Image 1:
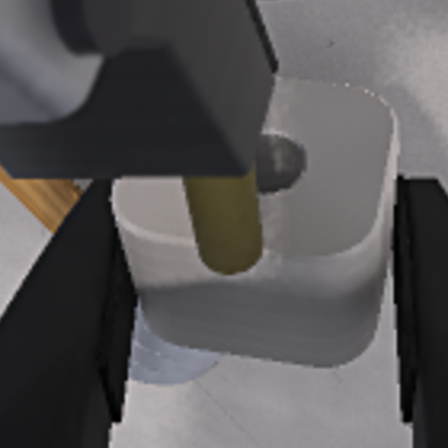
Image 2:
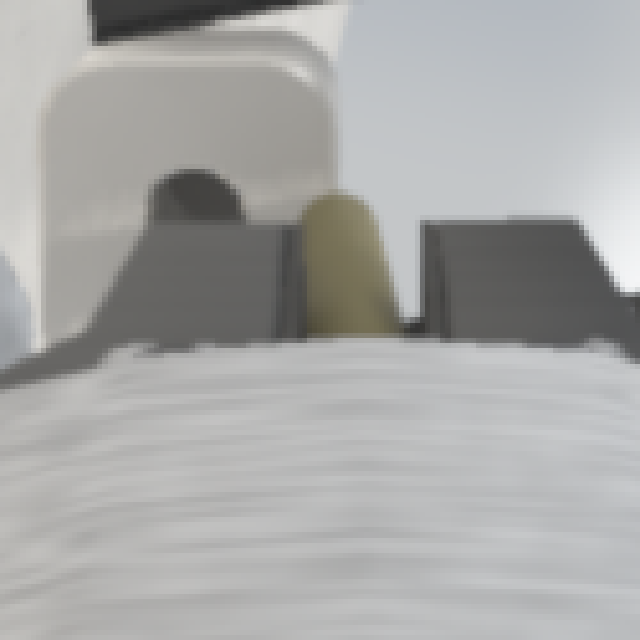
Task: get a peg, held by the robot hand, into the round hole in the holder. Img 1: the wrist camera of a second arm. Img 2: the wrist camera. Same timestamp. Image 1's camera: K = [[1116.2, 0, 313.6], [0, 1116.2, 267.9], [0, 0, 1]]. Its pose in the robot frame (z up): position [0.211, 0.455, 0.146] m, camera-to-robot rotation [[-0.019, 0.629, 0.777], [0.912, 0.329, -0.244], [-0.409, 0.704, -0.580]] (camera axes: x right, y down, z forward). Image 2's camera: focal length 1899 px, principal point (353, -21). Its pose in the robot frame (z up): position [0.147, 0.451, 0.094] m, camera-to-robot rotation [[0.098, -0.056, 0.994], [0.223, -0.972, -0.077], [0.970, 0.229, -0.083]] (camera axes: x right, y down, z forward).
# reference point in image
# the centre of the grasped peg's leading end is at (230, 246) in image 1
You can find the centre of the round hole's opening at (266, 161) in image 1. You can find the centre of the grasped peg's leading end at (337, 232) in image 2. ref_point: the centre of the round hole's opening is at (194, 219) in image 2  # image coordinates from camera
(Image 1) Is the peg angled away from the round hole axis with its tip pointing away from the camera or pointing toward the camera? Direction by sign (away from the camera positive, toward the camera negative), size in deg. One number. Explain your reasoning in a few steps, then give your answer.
Tip at (230, 246)
10 mm back along its center line: (220, 187)
If it were straight, that would be at (221, 183)
The difference has a component of 3.7 px toward the camera
At about 8.67 px/mm, that's 3.7 / 8.67 = 0.4 mm
Its back end leans asin(0.4 / 10) = 2° that way, so its tip points away from the camera
=> 2

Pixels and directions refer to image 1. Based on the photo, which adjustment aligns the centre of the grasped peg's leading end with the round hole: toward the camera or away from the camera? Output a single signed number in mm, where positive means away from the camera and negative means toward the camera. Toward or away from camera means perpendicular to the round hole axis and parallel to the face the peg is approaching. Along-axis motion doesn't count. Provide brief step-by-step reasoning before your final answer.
Image 1: tip at (230, 246), round hole at (266, 161)
Image 2: tip at (337, 232), round hole at (194, 219)
Let g be the gap along the axis, d the offset away from image 1's camera, and s the offset to the right in image 1
s ≈ -4.5 mm
In image 1 it looks -8.0 mm out along the axis: 0.64 g + 0.77 d + 0.02 s = -8.0
In image 2 it looks 10.9 mm across the axis (right is positive): -0.75 d - 0.66 s = 10.9
Solving: g = 0.4 mm, d = -10.6 mm
=> 10.6
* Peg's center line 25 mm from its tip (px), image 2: (350, 312)
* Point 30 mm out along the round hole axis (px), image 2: (153, 315)
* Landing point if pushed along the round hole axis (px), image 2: (337, 231)
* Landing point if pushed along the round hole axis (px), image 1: (231, 248)

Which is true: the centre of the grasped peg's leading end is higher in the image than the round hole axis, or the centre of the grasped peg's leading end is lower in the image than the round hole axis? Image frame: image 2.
Lower
